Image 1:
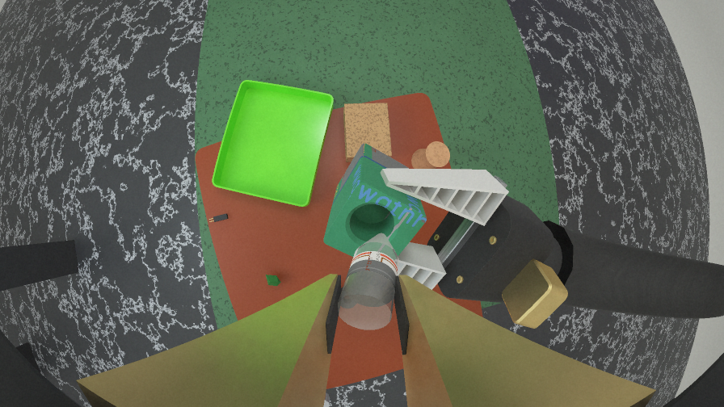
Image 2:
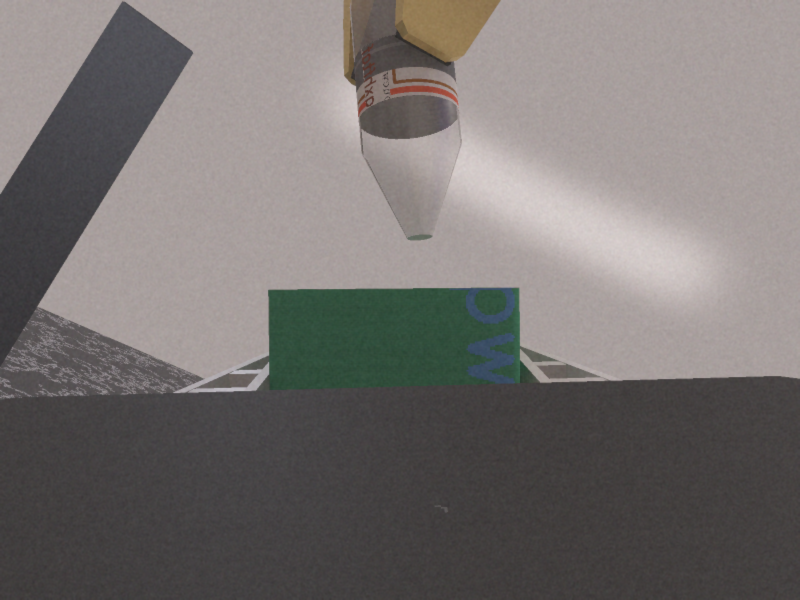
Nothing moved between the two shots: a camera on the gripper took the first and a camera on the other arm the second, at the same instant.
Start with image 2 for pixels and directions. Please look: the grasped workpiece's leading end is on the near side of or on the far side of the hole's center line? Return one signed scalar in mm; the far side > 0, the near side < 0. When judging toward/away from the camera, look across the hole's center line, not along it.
-4

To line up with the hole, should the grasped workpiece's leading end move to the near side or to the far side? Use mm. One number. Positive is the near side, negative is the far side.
-4

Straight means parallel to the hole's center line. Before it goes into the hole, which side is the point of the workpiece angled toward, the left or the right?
It's angled toward the right.

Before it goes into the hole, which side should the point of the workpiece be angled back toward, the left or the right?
It should be angled back toward the left.

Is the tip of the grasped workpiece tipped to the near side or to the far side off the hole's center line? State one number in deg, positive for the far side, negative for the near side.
-8
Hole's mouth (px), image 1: x=372, y=226
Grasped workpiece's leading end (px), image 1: x=381, y=237
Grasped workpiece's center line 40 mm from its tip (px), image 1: x=366, y=303
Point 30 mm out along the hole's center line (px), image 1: x=372, y=267
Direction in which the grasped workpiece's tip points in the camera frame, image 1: [0.18, -0.47, 0.87]
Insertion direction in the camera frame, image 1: [0.03, -0.47, 0.88]
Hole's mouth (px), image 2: x=410, y=288
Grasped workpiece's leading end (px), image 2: x=419, y=237
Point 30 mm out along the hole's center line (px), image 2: x=409, y=126
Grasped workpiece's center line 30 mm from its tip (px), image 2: x=405, y=79
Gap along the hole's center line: 9 mm
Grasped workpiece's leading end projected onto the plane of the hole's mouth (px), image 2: x=420, y=288
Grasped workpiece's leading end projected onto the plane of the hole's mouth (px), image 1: x=380, y=226
